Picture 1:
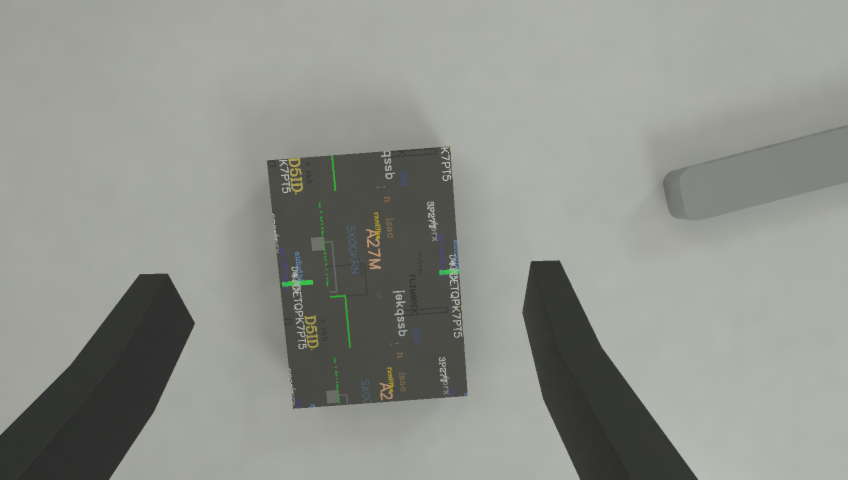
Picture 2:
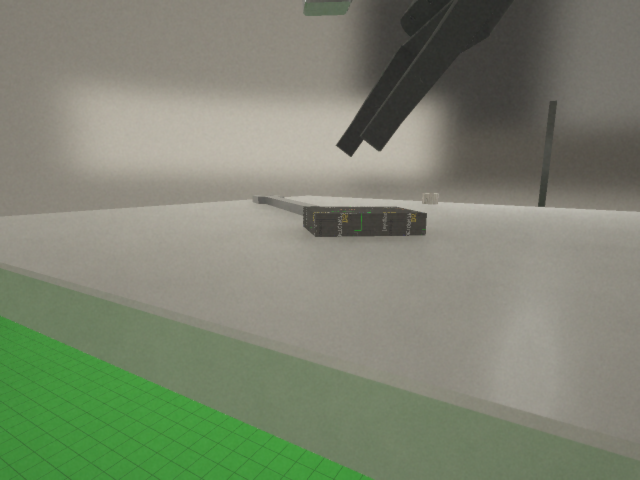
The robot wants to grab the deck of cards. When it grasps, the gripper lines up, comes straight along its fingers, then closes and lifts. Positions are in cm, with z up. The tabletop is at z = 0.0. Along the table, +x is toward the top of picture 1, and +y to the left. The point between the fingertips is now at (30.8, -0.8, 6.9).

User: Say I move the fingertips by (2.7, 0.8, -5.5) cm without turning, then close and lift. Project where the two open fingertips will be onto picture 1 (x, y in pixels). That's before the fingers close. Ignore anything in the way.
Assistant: (239, 190) and (471, 182)

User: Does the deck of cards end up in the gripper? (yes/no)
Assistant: yes

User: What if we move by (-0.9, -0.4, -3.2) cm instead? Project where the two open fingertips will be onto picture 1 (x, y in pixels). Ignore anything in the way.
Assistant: (249, 305) and (514, 297)

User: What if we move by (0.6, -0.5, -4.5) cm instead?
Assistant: (267, 254) and (512, 245)
